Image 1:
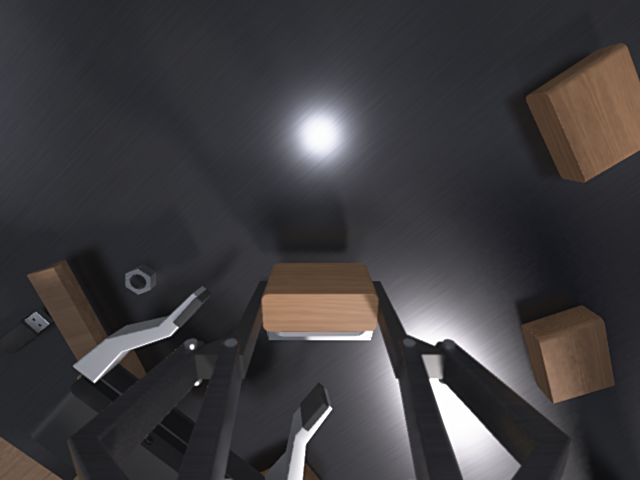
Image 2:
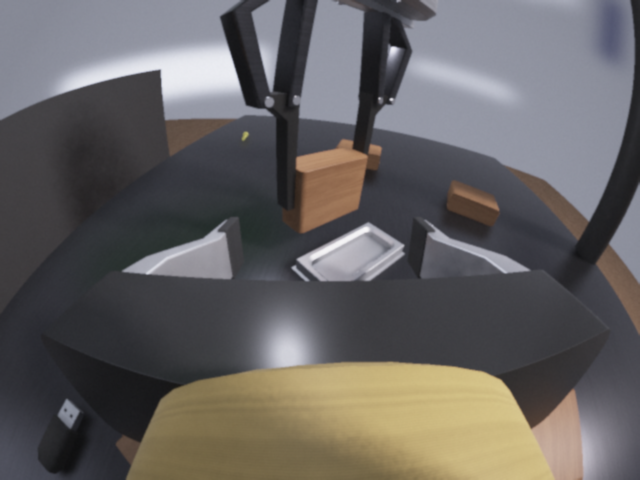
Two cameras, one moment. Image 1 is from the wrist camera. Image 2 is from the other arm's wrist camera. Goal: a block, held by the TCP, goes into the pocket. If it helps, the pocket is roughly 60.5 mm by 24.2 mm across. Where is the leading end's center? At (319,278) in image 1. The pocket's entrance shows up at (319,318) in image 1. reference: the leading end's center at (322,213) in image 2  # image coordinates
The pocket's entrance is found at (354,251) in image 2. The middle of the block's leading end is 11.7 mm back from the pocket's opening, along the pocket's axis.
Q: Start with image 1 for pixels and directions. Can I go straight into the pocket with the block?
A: No. Move the block 34 mm farther from the camera. Then guide it straight in.
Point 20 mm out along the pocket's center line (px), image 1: (319,334)
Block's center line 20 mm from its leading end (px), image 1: (319,293)
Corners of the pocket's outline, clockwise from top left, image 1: (274,302), (365,302), (363,333), (275,333)
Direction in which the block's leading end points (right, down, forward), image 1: [0.00, -0.30, 0.95]
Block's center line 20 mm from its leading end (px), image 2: (325,187)
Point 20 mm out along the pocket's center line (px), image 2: (360,227)
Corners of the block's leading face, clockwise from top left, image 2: (280,219), (340,196), (359,208), (299,235)
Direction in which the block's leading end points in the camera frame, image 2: [-0.09, 0.79, 0.61]
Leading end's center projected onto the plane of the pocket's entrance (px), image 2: (320,226)
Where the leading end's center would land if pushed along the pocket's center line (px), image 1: (319,271)
